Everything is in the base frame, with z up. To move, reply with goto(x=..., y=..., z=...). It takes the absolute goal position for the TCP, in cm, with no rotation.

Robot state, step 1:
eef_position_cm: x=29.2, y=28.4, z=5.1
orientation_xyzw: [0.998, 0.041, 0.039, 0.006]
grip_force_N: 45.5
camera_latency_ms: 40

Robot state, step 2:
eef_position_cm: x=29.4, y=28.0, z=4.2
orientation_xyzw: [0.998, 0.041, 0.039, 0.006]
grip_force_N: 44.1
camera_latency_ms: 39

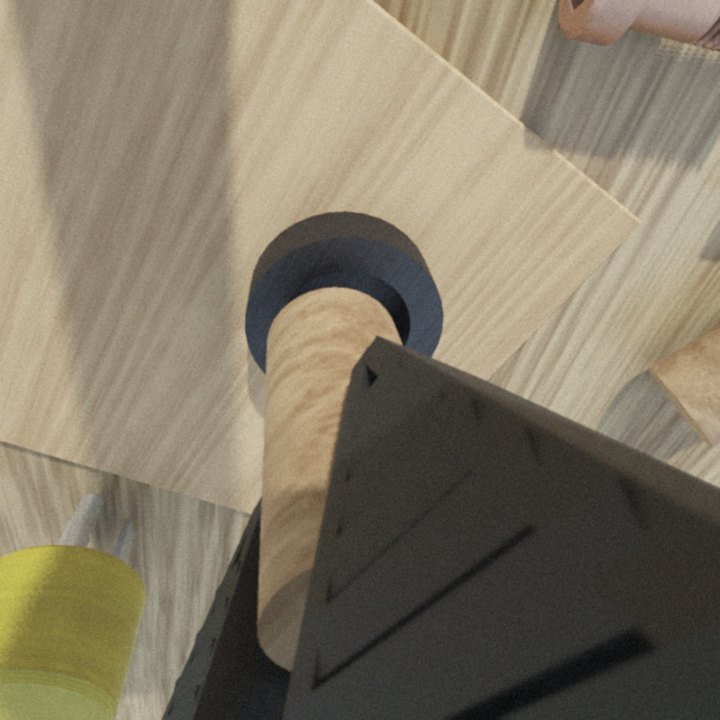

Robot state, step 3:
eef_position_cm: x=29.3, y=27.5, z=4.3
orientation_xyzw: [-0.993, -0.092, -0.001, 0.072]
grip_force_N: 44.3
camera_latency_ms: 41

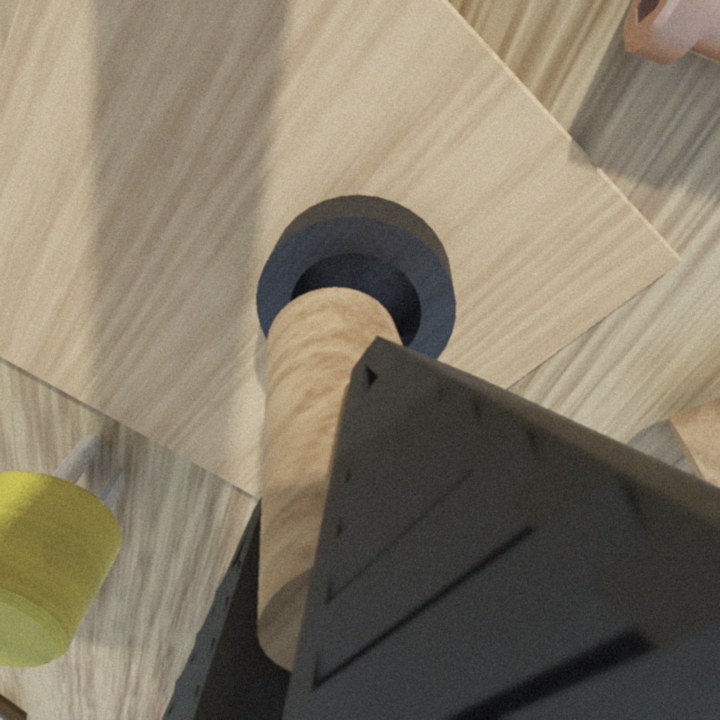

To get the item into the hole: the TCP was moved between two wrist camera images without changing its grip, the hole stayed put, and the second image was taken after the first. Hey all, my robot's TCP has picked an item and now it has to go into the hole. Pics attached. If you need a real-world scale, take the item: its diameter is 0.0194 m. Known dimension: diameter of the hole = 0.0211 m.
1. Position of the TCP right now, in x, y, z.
x=29.3, y=27.5, z=4.3
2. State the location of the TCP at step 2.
x=29.4, y=28.0, z=4.2
